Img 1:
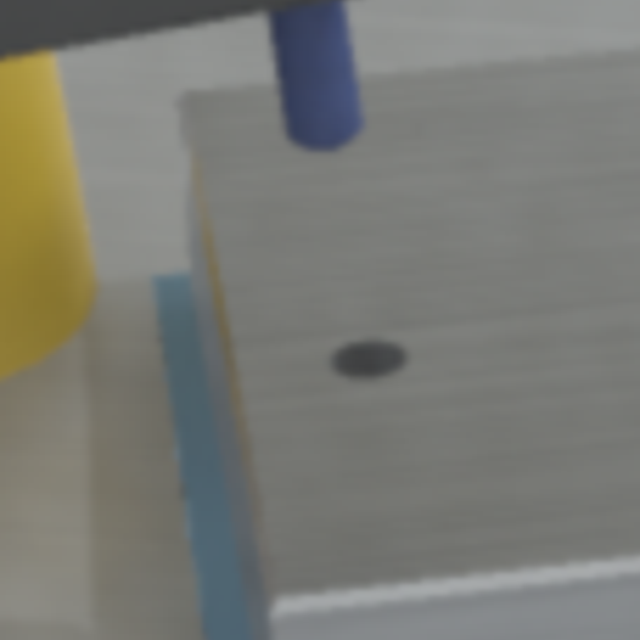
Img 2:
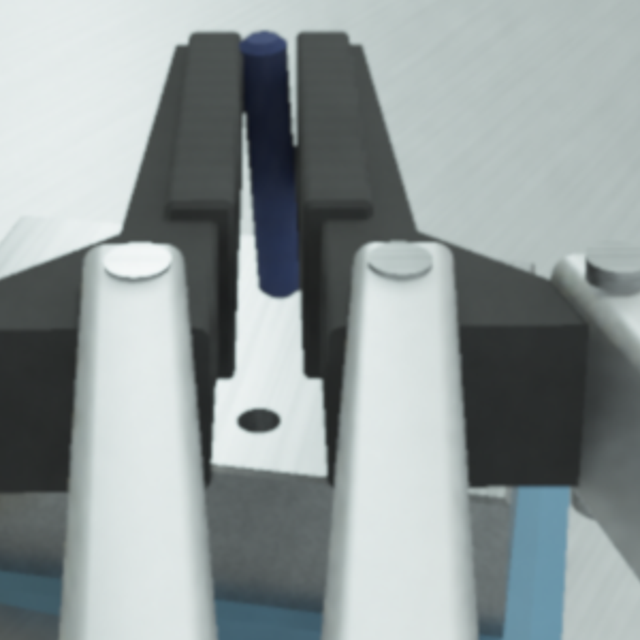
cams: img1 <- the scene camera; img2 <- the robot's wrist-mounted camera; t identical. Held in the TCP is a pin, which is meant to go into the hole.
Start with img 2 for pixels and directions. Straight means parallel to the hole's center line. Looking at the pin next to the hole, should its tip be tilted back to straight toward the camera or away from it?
Its tip should be tilted back toward the camera.

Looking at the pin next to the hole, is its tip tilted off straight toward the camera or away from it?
Its tip is tilted off away from the camera.

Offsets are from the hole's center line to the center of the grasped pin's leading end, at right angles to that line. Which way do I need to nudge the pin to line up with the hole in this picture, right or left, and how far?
Left, 2 mm

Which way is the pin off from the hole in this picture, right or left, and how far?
Right, 2 mm

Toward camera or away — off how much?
3 mm toward the camera.

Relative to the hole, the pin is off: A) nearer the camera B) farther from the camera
A

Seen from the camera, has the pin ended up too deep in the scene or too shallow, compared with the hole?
Too shallow

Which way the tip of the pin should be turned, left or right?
It should be turned to the left.

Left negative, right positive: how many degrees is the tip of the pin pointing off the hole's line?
3.7°
